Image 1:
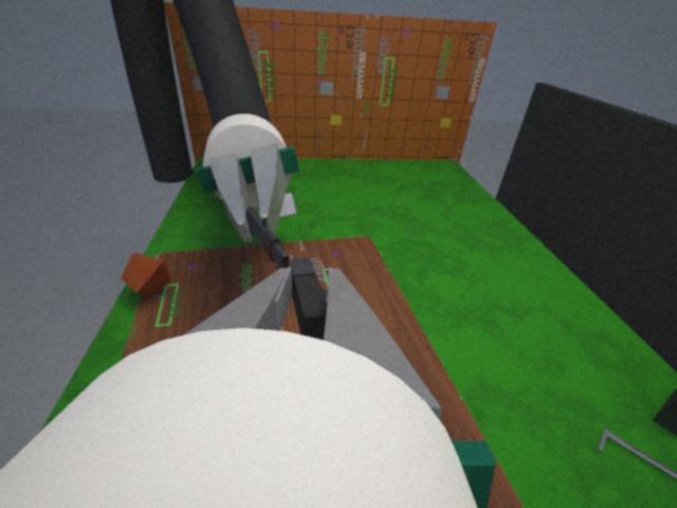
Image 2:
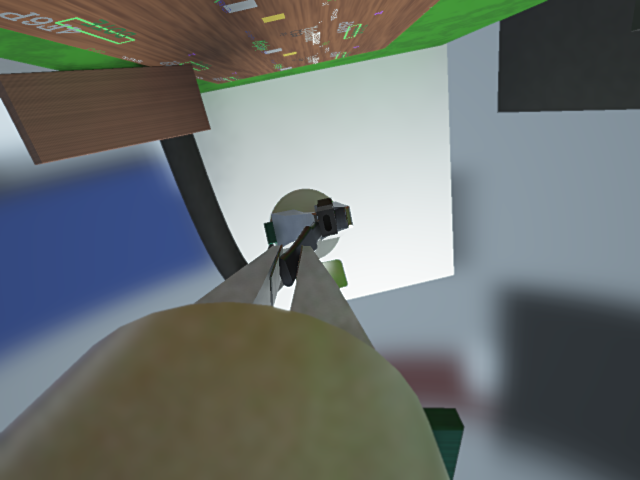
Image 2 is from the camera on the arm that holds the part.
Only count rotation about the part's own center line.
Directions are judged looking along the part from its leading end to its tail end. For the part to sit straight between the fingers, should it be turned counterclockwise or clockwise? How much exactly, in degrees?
18 deg counterclockwise

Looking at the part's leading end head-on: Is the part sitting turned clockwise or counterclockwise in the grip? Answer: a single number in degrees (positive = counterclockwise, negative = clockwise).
-18

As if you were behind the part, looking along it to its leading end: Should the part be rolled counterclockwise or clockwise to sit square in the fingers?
Clockwise
